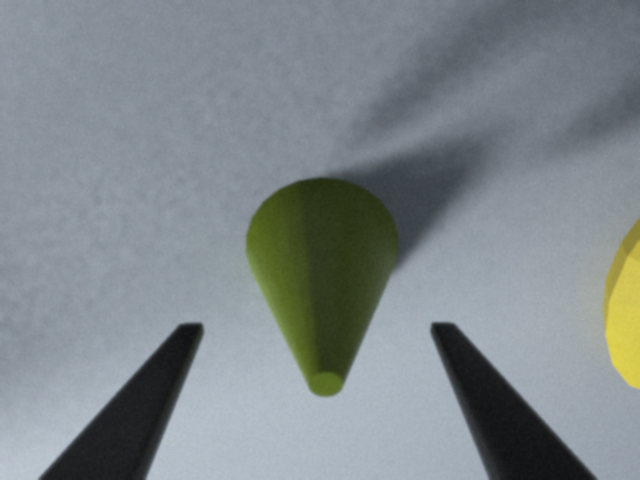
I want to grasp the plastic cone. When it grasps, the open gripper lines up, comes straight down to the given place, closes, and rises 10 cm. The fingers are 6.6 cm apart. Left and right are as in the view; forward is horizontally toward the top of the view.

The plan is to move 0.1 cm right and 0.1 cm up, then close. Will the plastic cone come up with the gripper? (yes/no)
no

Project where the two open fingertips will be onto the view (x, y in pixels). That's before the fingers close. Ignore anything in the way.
[205, 329] and [433, 328]

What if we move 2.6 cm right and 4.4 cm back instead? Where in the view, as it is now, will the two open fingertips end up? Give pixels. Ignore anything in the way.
[298, 426] and [487, 425]

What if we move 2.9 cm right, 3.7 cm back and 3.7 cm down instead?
[308, 336] and [461, 335]
